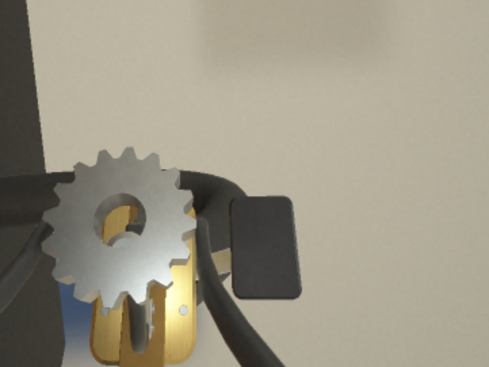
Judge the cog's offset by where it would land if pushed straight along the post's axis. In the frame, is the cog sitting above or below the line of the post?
Above

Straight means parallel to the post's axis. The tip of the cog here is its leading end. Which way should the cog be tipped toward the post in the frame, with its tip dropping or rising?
rising

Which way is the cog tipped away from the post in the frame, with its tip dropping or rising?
dropping

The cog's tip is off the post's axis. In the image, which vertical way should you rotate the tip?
Up
